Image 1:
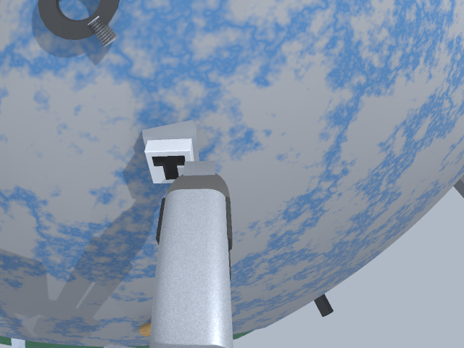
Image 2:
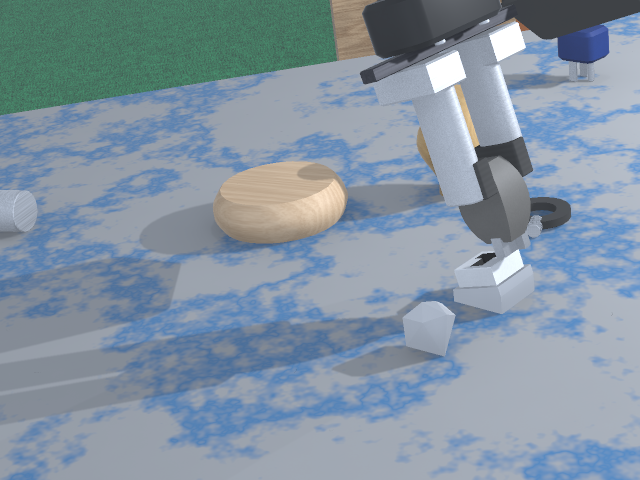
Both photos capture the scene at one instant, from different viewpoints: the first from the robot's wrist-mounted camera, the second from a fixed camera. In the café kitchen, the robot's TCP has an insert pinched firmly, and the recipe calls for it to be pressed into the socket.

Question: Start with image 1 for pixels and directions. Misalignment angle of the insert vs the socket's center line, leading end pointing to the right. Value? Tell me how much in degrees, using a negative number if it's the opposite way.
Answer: 0
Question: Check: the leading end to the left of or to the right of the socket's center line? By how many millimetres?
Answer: right, 15.9 mm
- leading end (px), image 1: (200, 171)
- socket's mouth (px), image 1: (170, 168)
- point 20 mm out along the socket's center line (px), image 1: (165, 197)
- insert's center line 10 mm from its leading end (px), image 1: (200, 185)
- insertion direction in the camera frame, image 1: [-0.05, -0.71, 0.70]
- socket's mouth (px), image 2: (486, 259)
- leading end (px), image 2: (510, 252)
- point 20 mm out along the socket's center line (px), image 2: (473, 221)
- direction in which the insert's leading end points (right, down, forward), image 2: [0.32, 0.92, 0.21]
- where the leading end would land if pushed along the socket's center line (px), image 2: (511, 257)
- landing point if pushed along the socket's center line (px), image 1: (201, 167)
